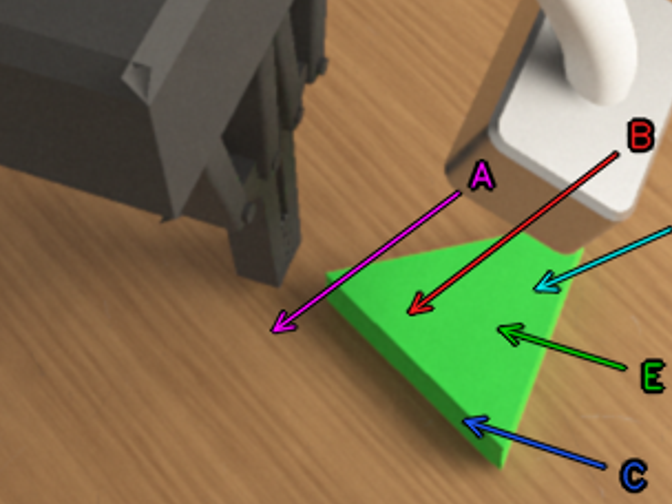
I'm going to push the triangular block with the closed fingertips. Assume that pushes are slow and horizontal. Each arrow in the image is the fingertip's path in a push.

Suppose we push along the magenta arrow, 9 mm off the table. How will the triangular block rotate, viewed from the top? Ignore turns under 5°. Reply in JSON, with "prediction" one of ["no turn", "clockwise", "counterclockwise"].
{"prediction": "counterclockwise"}
